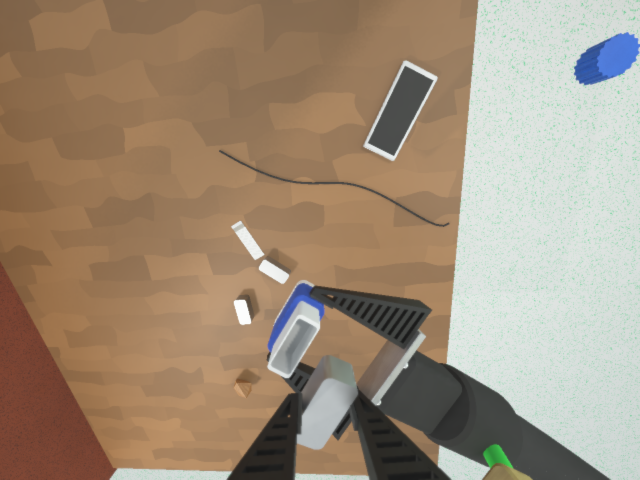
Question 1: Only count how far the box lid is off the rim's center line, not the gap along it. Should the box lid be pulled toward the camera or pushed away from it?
pulled
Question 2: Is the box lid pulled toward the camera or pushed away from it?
pushed
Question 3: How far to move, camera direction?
17 mm toward the camera.
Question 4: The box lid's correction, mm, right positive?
-16 mm
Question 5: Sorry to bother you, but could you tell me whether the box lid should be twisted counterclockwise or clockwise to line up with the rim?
Clockwise
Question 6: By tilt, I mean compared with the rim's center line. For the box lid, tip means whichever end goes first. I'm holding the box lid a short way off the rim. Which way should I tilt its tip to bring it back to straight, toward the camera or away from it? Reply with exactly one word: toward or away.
away
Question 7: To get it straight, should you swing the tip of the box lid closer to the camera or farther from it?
farther
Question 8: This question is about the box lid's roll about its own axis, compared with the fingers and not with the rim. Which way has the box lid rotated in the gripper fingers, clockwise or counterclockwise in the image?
Clockwise
